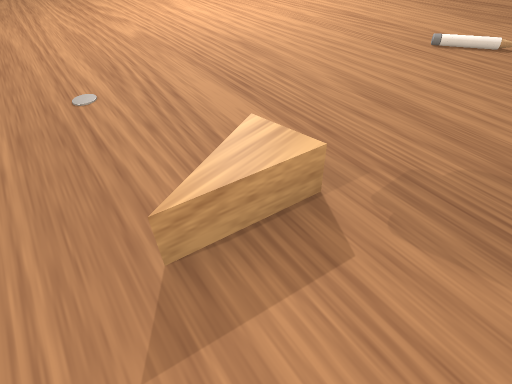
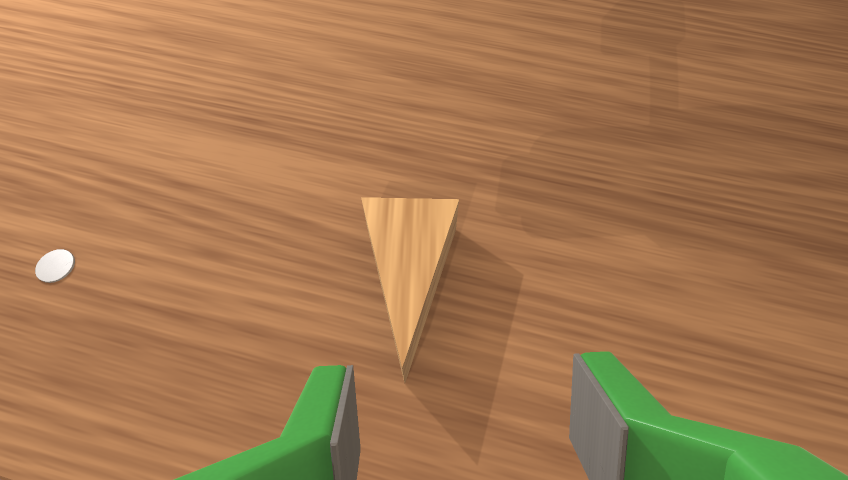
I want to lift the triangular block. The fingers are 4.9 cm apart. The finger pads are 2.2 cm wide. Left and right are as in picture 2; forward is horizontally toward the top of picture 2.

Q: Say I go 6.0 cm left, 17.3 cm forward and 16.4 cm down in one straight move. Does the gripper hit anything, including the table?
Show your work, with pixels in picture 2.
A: Path of the gripper's tip: [464, 402] to [351, 188]
Height above the table: 18.3 cm to 1.9 cm
After 20.5 cm, a finger hits the triangular block at [411, 216].
Answer: Yes
